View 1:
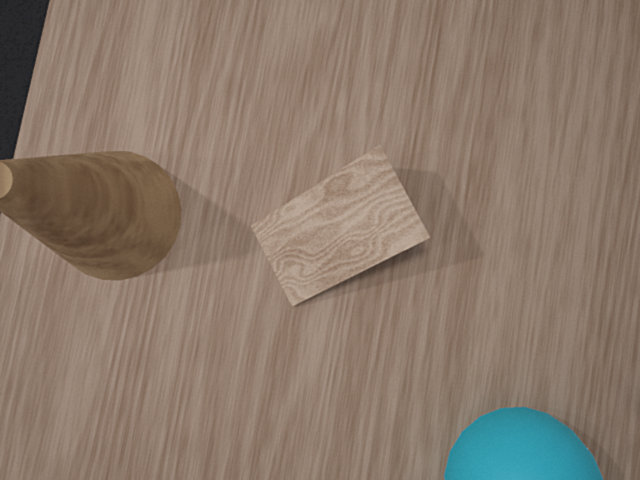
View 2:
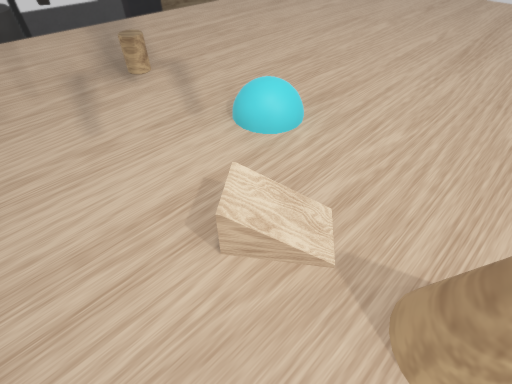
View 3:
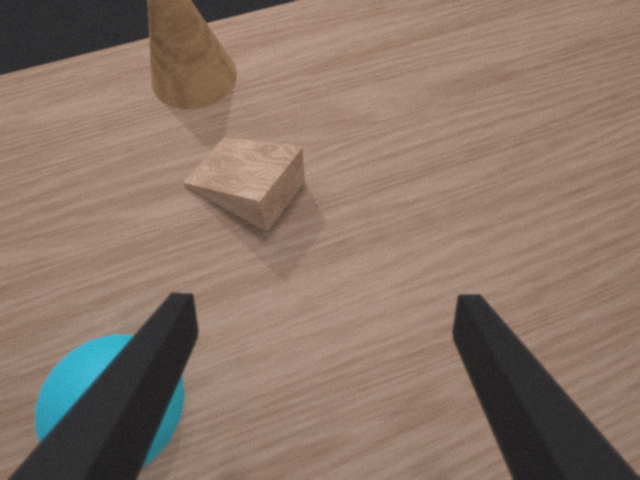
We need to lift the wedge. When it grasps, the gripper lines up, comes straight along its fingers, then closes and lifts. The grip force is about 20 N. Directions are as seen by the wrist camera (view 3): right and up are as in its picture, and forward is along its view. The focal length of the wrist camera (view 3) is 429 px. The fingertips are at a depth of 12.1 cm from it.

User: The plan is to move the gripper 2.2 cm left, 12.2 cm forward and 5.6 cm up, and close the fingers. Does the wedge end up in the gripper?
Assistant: No.

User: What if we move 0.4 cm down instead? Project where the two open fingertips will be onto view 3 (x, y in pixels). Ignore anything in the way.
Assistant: [196, 326] and [454, 327]

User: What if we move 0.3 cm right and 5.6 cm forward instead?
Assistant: [242, 290] and [419, 290]

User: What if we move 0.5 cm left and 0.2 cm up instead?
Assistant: [180, 307] and [438, 308]

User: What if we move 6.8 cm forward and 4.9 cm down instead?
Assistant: [240, 397] and [406, 398]

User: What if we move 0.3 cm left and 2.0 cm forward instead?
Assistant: [203, 302] and [425, 303]

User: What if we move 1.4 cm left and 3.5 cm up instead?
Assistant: [147, 191] and [405, 191]
